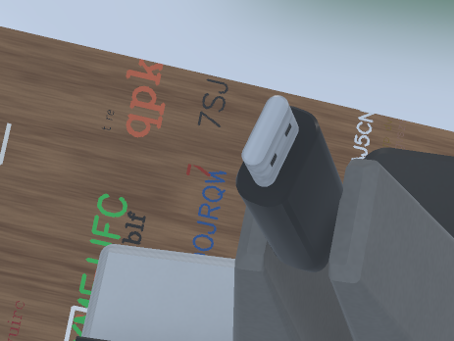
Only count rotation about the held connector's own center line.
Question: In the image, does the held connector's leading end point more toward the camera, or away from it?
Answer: Toward
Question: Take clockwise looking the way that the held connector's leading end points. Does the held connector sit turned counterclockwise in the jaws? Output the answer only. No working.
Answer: Yes
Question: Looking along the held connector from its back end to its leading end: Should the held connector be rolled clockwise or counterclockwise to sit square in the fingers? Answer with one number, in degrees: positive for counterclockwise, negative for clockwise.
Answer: -15
